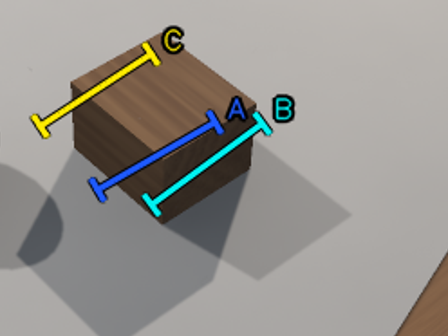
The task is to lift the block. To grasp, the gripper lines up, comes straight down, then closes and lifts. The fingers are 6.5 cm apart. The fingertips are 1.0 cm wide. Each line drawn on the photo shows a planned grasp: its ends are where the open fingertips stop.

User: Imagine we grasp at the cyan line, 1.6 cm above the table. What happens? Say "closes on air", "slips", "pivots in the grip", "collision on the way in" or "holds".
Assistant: holds
